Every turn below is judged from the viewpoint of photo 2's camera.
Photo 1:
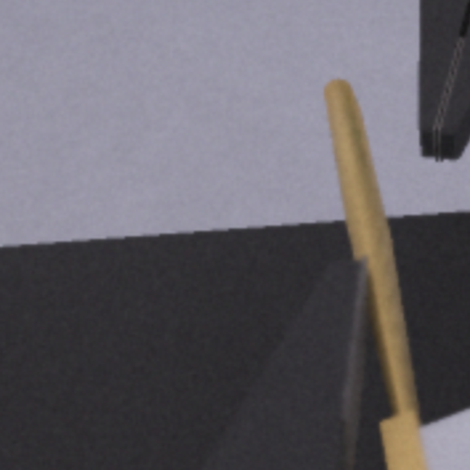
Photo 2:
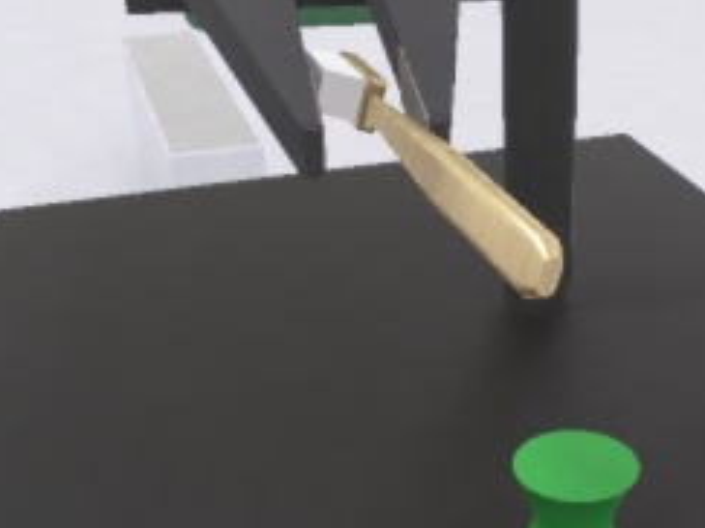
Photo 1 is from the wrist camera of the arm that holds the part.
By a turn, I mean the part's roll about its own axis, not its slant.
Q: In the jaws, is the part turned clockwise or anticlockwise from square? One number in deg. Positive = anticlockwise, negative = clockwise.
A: -19
